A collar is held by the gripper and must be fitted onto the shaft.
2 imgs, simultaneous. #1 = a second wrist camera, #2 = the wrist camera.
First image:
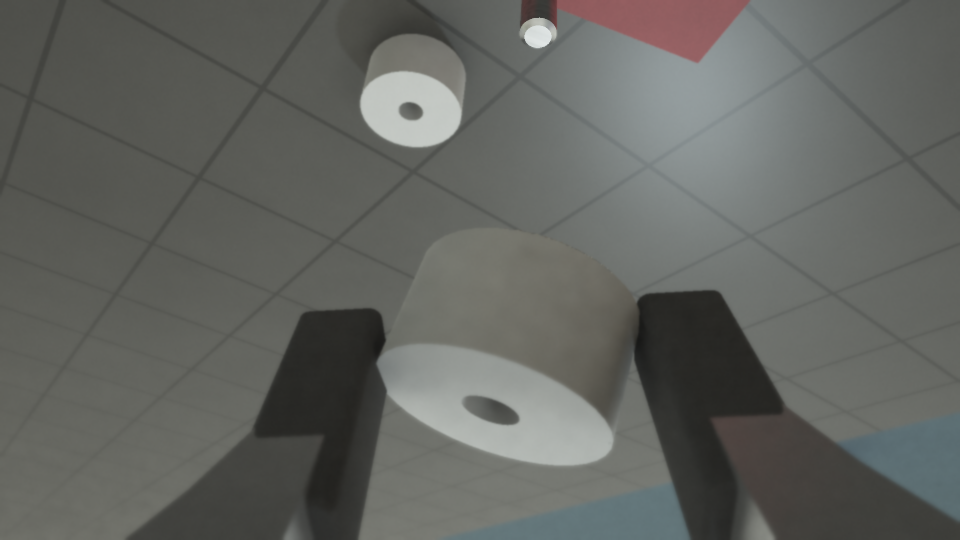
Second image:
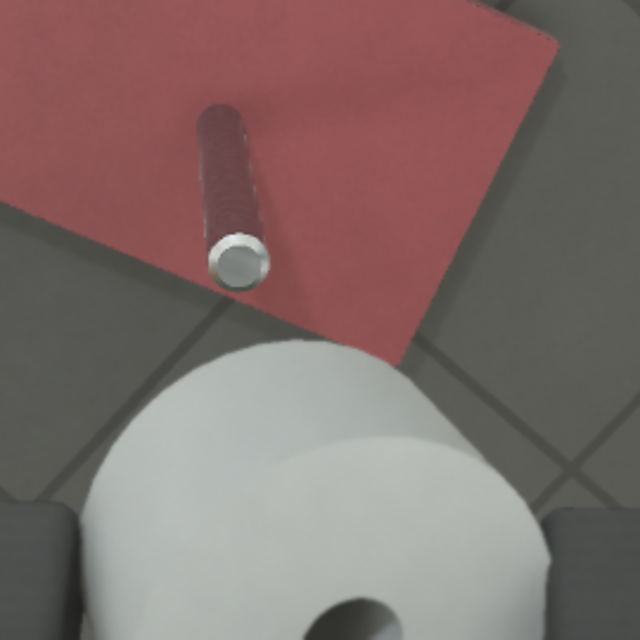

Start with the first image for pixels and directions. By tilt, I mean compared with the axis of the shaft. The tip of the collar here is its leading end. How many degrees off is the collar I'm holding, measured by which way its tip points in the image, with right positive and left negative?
14.1°

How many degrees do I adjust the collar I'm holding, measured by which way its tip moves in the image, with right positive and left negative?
-14.1°
